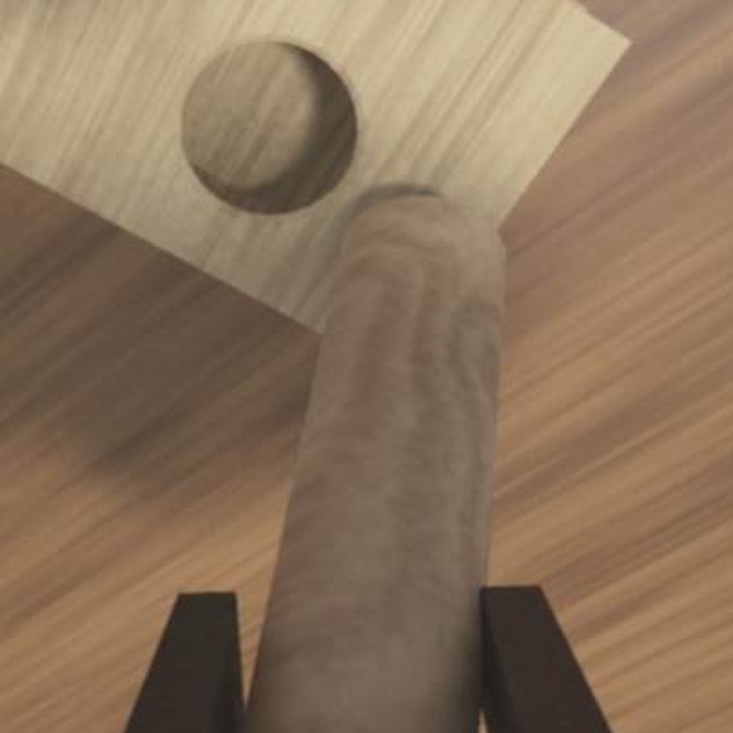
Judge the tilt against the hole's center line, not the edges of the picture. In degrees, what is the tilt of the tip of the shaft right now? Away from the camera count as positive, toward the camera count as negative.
-20°
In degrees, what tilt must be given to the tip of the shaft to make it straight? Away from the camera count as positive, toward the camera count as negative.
+20°
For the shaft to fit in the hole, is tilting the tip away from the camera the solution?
Yes
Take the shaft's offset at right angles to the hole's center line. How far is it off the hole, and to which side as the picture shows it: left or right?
20.1 mm to the right
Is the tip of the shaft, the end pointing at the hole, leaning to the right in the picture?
Yes
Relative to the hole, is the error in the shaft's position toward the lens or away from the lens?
Away from the lens
